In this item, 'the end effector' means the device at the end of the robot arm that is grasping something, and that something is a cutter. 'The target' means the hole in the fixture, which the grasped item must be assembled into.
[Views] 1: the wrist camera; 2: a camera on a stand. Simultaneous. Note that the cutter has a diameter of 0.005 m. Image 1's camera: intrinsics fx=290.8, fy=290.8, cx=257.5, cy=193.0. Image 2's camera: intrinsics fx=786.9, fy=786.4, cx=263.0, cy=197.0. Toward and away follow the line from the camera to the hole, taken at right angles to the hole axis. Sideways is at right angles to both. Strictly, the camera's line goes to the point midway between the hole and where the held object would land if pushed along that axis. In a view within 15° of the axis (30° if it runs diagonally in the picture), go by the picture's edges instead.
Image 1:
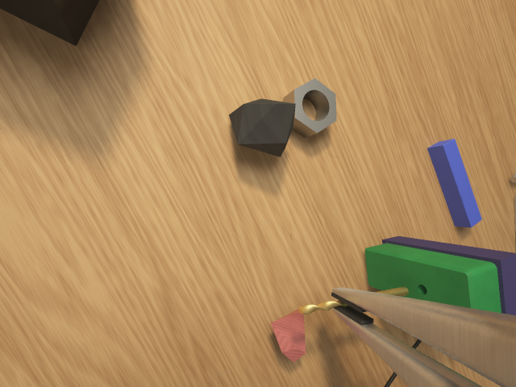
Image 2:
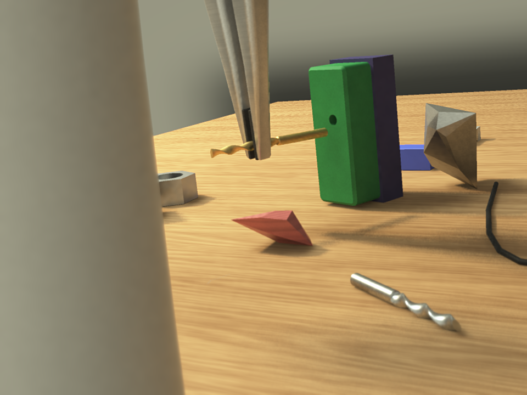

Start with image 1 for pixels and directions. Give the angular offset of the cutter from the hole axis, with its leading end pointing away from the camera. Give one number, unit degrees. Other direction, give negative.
4
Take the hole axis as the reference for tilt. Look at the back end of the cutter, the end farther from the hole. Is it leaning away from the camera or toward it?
Toward it
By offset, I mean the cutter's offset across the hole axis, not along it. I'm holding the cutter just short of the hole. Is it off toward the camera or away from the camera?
It's off away from the camera.
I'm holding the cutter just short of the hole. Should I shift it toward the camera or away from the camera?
I should shift it toward the camera.
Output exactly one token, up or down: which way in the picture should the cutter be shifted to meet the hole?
down
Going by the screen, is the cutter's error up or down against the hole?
The error is up on the screen.
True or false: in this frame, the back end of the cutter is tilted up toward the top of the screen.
True
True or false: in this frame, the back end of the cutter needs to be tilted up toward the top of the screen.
False
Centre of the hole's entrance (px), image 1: (422, 289)
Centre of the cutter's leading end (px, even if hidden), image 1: (405, 290)
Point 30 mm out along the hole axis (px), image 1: (384, 301)
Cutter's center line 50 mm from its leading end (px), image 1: (339, 303)
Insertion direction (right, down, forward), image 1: [0.93, -0.12, 0.35]
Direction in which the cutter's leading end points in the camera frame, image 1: [0.93, -0.02, 0.37]
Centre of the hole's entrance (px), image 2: (332, 120)
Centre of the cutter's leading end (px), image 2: (325, 132)
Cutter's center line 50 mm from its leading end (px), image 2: (251, 146)
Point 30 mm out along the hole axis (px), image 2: (293, 128)
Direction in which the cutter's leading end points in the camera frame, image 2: [0.83, -0.19, 0.53]
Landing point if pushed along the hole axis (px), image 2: (334, 130)
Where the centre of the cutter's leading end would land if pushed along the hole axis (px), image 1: (414, 288)
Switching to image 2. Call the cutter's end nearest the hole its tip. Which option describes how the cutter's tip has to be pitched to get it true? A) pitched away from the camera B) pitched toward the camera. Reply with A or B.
A
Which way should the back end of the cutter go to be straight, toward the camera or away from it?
Toward the camera, by 5°.
